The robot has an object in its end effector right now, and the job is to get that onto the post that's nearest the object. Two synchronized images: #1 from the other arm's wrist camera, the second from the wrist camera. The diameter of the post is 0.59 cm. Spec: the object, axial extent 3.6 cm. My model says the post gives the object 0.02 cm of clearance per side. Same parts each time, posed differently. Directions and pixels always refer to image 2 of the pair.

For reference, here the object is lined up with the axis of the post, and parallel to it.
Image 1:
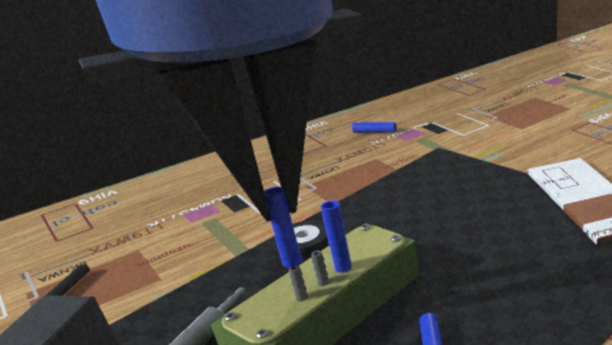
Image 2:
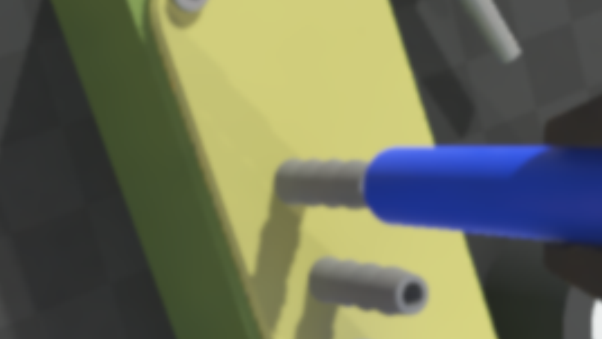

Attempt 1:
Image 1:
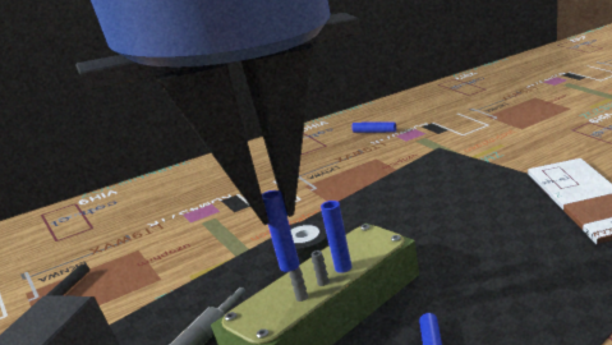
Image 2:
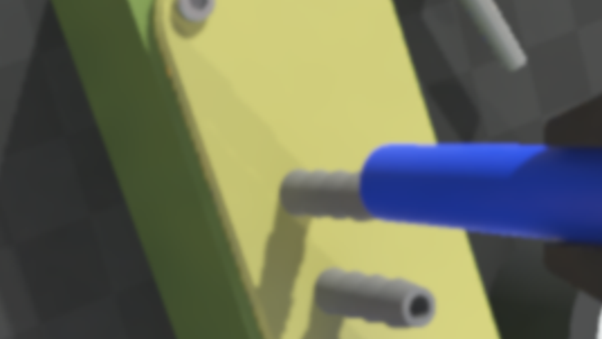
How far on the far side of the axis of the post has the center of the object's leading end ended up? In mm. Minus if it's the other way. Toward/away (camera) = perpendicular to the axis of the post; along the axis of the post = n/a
-0.8
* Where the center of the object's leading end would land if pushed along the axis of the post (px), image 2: (378, 182)
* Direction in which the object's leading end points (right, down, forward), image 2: [-0.40, -0.04, 0.91]
